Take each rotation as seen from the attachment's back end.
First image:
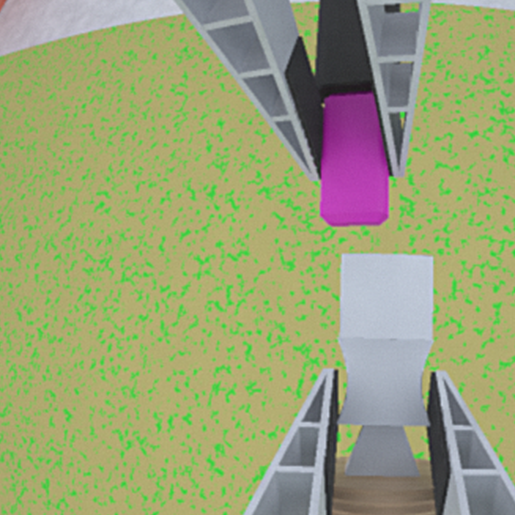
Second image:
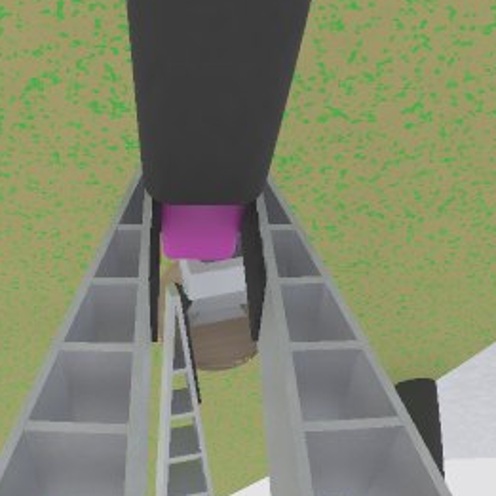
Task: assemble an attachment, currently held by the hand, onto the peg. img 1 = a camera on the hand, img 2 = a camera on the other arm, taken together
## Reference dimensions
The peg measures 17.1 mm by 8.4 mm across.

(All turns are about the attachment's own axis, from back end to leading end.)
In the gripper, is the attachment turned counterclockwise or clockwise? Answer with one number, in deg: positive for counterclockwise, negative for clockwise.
0
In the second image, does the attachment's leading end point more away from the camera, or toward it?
toward
